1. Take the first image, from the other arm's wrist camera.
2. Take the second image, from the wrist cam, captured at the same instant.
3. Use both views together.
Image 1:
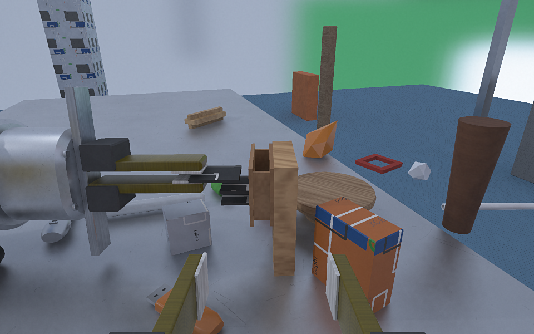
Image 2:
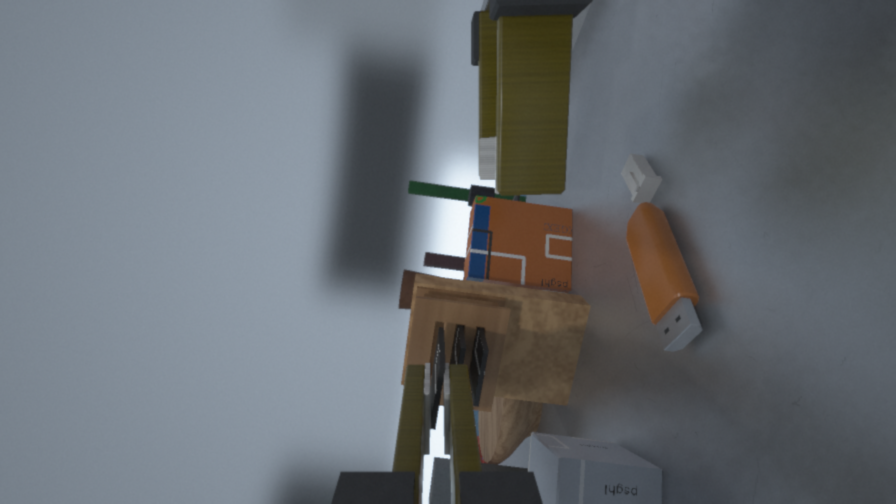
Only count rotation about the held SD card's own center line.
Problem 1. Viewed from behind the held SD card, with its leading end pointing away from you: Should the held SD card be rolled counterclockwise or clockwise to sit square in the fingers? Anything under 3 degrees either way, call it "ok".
Counterclockwise
